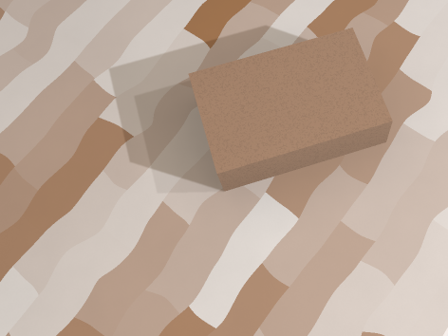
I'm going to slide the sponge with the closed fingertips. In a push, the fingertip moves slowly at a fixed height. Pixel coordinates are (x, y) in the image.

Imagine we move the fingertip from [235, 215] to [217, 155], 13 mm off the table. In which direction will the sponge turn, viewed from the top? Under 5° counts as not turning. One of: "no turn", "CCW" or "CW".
CW
